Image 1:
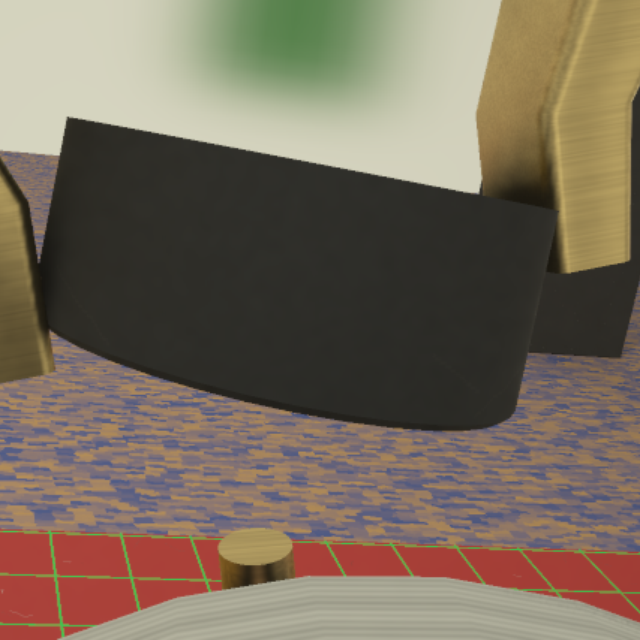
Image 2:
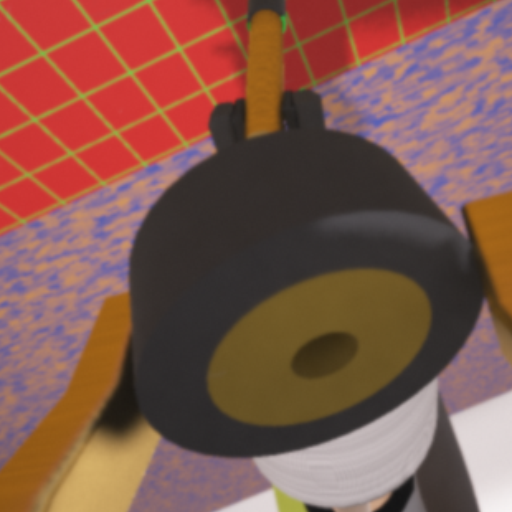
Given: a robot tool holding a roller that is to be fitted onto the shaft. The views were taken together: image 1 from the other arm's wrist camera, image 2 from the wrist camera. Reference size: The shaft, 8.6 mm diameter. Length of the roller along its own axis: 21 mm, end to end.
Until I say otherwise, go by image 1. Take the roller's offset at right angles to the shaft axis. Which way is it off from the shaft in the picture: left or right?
Right
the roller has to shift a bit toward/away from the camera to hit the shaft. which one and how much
away, 4.3 mm
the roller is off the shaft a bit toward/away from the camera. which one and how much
toward, 4.3 mm
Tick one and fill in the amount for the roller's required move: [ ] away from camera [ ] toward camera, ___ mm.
Away from camera, 4.3 mm
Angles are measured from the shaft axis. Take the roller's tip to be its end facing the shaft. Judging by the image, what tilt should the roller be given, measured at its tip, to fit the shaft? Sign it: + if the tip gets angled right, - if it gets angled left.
17°
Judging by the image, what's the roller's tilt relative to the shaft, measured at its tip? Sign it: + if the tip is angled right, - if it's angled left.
-17°
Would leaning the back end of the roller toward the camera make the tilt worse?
No
